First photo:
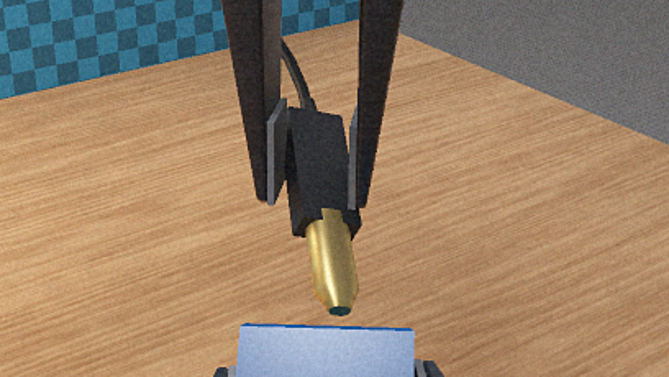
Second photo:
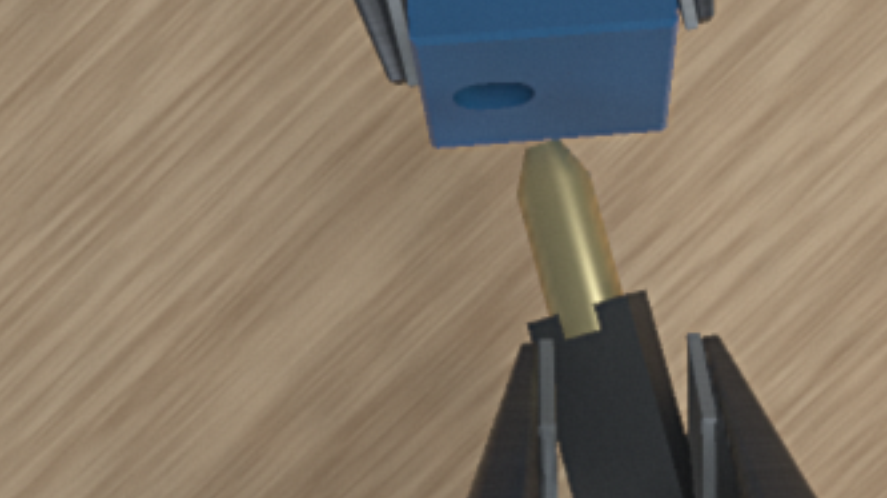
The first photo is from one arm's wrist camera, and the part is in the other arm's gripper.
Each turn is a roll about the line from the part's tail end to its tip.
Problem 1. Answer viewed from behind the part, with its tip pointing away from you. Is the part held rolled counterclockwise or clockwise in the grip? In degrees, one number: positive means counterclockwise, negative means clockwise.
24
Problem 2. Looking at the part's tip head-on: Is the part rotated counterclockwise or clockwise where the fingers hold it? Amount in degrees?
24° clockwise
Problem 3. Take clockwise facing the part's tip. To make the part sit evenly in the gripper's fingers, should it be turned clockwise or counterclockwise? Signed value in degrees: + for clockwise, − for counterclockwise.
-24
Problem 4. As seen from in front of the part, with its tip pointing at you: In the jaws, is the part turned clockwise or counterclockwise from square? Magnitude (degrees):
24° clockwise
